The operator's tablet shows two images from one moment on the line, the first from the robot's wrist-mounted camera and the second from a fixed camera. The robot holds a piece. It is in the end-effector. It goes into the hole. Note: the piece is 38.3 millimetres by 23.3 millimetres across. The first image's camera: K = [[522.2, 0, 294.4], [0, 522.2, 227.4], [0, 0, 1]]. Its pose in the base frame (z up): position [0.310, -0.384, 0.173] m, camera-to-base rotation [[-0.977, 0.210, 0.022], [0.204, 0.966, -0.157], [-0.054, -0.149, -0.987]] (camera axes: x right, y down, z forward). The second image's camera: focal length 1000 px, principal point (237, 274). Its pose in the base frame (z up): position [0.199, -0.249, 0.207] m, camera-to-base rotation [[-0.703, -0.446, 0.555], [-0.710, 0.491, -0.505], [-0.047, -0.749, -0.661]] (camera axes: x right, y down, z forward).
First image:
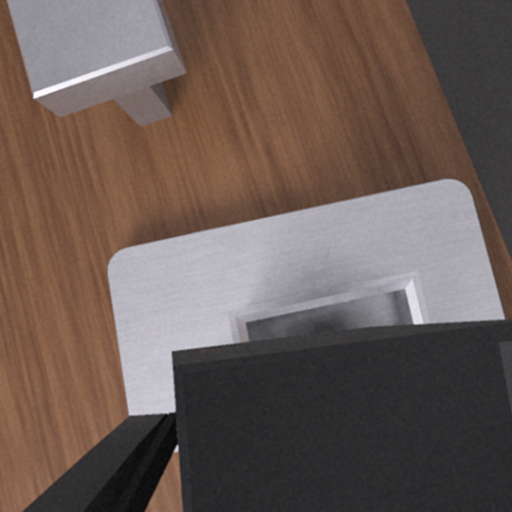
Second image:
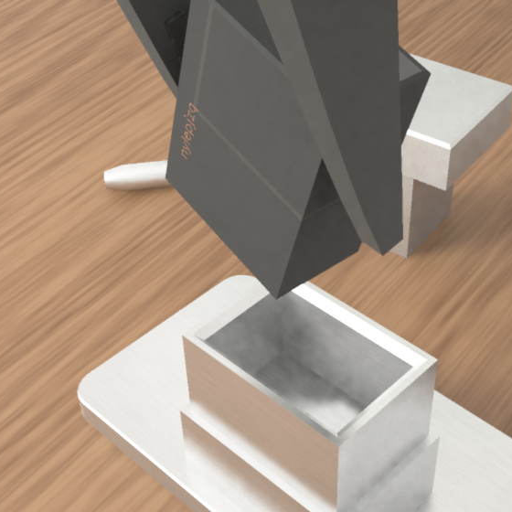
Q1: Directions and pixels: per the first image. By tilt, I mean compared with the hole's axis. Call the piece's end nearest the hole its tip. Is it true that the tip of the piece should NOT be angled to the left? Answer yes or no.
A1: yes
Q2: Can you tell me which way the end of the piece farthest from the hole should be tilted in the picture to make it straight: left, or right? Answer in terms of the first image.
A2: Left
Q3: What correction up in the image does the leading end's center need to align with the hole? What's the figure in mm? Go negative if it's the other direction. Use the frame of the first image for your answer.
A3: 4.6
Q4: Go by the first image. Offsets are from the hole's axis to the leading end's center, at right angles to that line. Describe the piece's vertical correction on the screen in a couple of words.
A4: Move it up
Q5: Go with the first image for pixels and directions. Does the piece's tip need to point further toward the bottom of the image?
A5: No
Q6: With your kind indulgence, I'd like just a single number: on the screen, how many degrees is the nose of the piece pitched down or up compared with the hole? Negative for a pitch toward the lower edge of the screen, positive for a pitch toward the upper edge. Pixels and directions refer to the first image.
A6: -3°
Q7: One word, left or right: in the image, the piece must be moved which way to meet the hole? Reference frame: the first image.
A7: right
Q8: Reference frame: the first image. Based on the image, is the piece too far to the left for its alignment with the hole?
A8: Yes
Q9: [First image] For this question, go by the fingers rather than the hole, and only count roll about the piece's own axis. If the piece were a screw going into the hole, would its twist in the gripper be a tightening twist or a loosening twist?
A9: It would be a loosening twist of 3 degrees.
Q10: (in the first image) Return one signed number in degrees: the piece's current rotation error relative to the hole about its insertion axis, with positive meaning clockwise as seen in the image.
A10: 5
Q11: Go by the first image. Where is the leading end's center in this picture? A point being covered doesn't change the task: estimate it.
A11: (282, 402)
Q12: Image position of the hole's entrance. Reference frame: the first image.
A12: (336, 359)
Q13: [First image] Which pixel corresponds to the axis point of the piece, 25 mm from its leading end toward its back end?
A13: (318, 423)
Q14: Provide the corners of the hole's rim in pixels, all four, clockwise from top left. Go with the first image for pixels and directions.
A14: (244, 322), (406, 288), (432, 397), (265, 431)
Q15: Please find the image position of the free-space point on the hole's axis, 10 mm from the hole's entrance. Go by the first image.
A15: (337, 363)
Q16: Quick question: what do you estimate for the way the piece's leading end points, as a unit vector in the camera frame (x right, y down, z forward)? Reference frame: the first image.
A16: [-0.23, 0.20, 0.95]
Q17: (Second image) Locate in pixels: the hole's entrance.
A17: (307, 347)
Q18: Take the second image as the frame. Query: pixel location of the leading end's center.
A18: (260, 216)
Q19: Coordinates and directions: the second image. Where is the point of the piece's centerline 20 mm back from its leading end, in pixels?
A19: (277, 153)
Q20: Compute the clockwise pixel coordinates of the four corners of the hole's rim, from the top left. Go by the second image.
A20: (203, 334), (281, 278), (414, 360), (337, 427)
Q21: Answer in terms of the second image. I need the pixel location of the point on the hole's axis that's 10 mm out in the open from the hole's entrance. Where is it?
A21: (307, 316)
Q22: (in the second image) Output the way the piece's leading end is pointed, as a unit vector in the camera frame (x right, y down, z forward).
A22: [-0.15, 0.59, 0.79]
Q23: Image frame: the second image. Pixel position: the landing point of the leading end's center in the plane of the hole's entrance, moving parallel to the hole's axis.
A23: (264, 328)
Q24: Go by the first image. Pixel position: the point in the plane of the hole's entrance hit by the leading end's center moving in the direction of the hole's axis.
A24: (292, 377)
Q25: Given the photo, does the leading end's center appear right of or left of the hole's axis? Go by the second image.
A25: Left
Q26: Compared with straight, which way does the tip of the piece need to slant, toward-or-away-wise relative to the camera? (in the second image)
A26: Toward the camera
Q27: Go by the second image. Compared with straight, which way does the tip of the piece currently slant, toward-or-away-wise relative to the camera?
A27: Away from the camera
